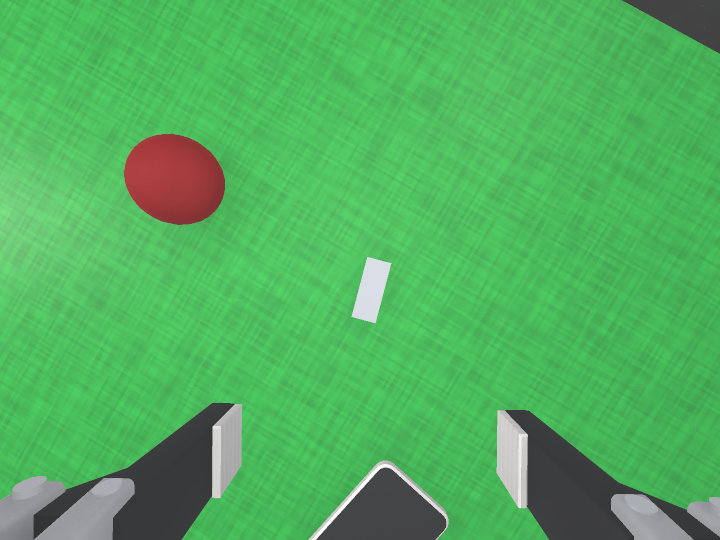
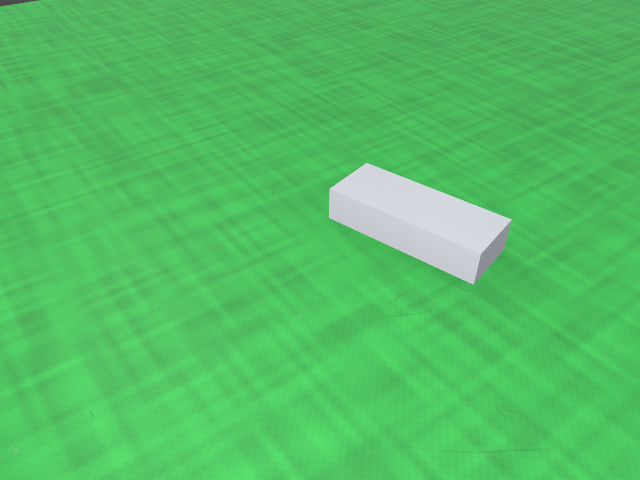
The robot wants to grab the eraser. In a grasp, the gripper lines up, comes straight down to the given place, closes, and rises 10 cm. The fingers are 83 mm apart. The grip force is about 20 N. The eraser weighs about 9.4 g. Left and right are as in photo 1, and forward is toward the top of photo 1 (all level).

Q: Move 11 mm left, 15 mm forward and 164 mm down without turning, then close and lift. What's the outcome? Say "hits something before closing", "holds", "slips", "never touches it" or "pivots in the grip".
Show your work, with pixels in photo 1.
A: Open fingertips: (307, 316) and (405, 317)
Their height above the table: 6 mm
Way in: clear.
The fingers overlap it by 5 mm from their tips.
Width at the pads: 23 mm
Once gripped, the pads press on it about 10° from head-on.
Weight: about 9.4 g
Center of mass: (371, 289), 21 mm horizontally from the middle of where it's gripped
The pads can hold that.
Answer: holds

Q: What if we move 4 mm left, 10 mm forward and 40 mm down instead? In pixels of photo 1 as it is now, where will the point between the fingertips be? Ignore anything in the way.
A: (358, 367)

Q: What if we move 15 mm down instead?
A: (368, 416)

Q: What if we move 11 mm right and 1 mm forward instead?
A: (402, 436)

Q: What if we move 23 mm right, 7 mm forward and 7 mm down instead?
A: (434, 408)

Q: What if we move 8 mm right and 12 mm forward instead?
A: (391, 400)

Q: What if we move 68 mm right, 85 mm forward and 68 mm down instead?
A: (497, 212)
